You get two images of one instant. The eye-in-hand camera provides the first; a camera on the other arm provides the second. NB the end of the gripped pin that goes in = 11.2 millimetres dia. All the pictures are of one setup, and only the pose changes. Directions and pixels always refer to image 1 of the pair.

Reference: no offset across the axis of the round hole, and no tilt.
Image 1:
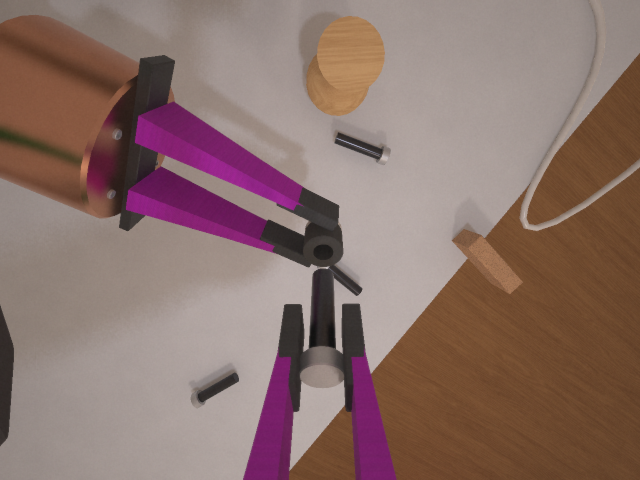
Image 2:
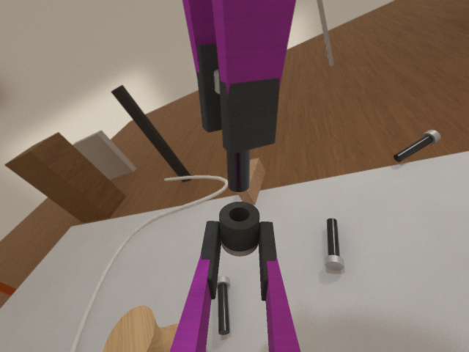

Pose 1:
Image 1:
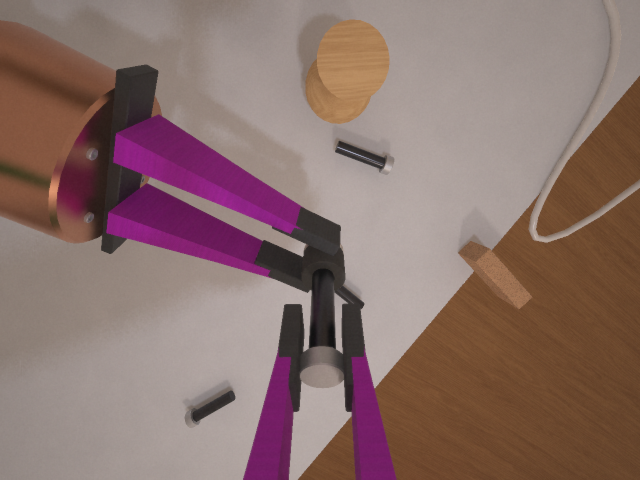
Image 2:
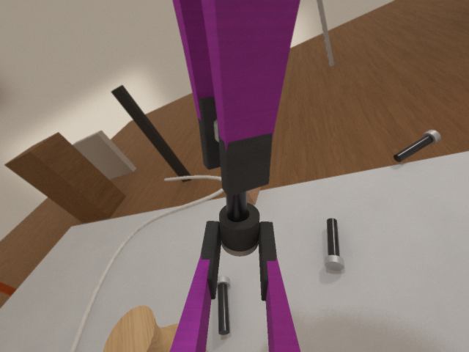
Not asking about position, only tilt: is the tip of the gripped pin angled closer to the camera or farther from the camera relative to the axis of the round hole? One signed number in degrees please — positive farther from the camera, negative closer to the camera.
0
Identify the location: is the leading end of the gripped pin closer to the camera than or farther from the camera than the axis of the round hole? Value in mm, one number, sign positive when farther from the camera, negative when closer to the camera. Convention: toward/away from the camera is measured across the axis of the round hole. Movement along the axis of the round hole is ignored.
-2
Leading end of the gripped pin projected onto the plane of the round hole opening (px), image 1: (323, 276)
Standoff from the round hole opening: 0 mm

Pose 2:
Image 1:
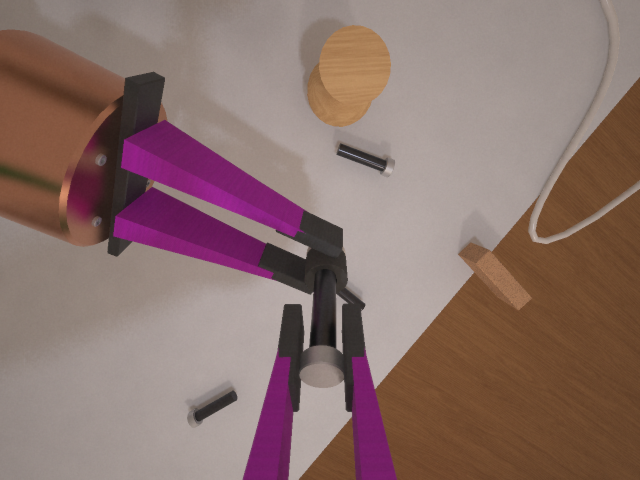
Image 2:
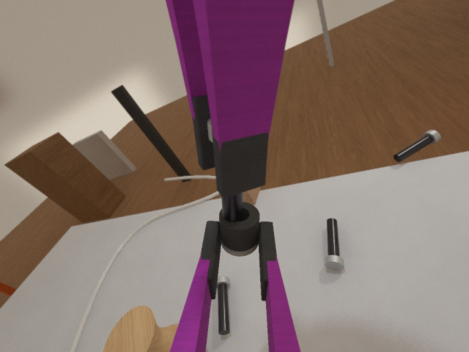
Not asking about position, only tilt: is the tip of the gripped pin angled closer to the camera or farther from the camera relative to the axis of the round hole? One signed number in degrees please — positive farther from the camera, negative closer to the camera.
1
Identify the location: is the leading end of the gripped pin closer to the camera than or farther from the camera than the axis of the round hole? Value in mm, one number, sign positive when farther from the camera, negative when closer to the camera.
-4
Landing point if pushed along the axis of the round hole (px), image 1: (325, 275)
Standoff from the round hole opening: 1 mm

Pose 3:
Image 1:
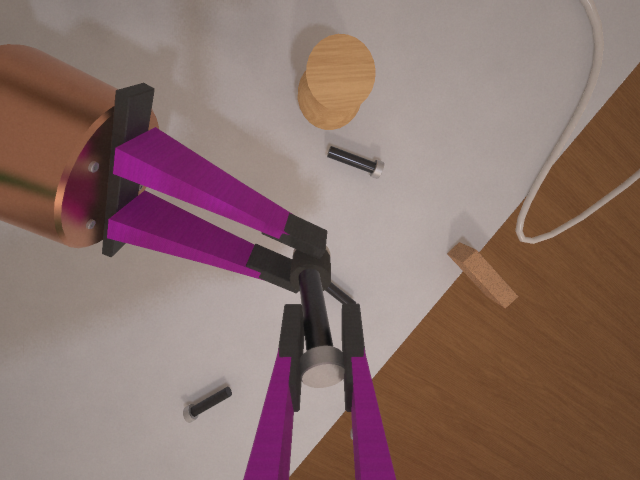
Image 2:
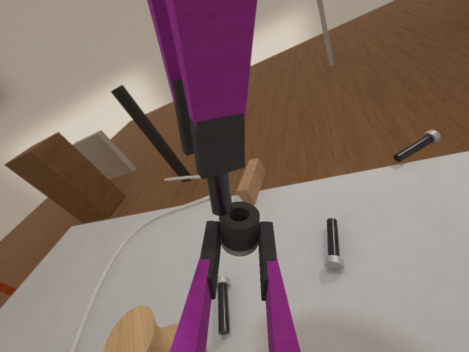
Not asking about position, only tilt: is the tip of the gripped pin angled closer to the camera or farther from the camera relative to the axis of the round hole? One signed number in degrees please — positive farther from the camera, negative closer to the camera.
1
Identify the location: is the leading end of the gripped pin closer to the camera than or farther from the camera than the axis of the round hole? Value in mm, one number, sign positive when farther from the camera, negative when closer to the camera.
-10
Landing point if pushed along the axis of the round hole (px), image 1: (309, 267)
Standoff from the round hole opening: 7 mm

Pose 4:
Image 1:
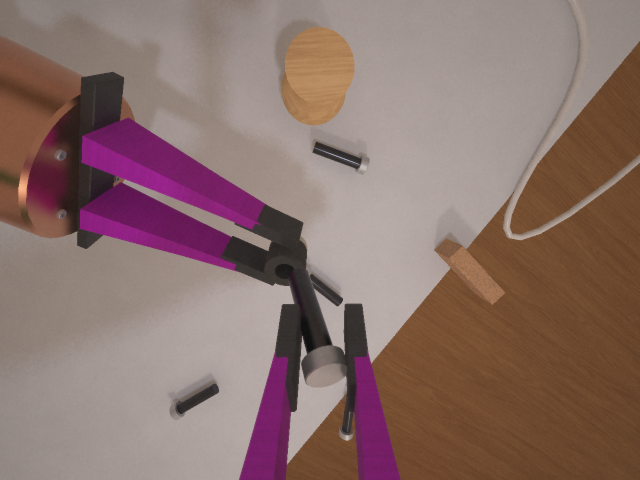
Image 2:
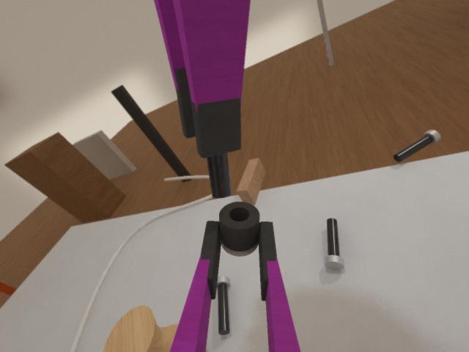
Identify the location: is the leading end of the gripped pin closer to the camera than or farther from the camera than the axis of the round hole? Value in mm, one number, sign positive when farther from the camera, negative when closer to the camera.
-8
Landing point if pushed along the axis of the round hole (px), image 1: (299, 262)
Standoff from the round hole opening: 11 mm

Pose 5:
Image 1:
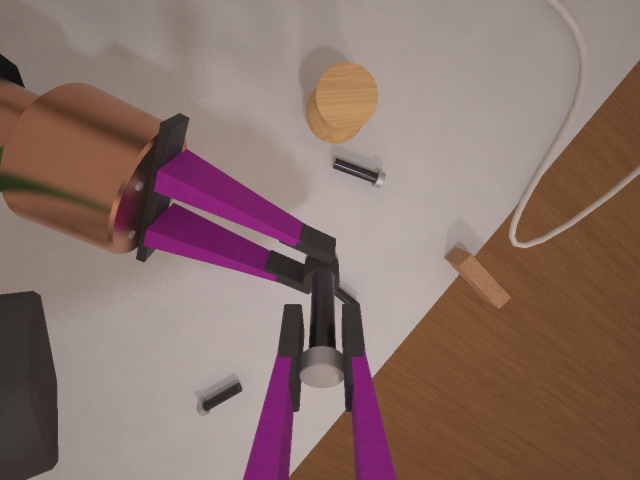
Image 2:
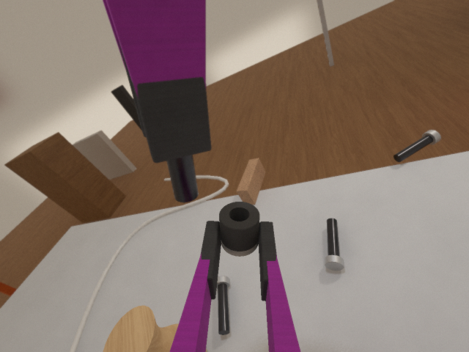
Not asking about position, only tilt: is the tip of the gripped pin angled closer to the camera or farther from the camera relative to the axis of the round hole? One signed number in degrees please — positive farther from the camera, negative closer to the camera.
0
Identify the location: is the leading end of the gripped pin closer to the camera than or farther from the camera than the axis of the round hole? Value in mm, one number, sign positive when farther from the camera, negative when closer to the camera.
-27
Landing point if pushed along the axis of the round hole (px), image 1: (323, 249)
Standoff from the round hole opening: 22 mm
